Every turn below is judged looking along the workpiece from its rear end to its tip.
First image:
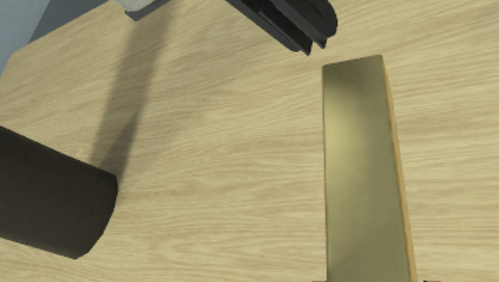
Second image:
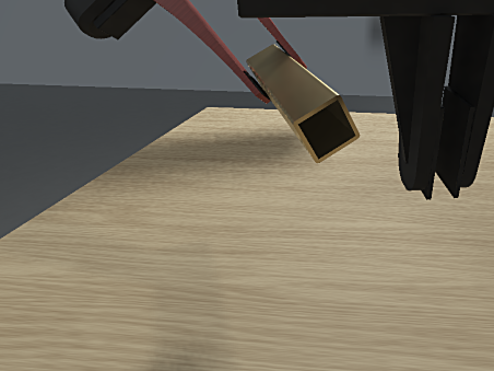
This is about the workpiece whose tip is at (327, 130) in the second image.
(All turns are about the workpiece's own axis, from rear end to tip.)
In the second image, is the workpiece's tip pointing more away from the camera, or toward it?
toward

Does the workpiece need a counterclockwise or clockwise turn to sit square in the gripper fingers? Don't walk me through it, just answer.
clockwise

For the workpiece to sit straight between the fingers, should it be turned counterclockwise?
no

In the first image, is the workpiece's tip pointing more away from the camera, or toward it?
away
